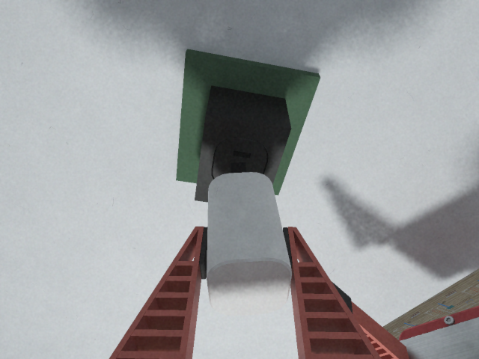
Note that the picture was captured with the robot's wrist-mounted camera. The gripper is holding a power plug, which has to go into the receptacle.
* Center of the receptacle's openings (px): (239, 165)
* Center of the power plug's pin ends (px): (238, 175)
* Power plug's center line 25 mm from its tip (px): (242, 215)
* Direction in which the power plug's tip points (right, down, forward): [-0.06, -0.61, 0.79]
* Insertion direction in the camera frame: [0.02, -0.64, 0.77]
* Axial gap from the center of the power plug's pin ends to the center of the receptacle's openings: 4.0 mm
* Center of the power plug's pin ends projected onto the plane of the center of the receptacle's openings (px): (238, 169)
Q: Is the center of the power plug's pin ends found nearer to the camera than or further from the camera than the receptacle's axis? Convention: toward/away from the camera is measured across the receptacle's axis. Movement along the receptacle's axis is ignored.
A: Further
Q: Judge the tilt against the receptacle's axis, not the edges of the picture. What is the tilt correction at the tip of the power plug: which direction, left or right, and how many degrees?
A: Right, 5°
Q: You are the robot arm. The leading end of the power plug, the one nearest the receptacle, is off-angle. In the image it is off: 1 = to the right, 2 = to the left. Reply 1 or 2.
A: 2
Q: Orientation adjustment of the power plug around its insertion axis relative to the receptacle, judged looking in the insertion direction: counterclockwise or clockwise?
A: clockwise
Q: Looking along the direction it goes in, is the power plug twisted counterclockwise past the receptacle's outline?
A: Yes.
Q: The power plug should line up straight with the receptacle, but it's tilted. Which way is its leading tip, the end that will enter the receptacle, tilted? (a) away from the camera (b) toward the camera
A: a
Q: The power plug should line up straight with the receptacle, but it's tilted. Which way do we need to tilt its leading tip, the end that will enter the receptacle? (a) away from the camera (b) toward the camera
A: b
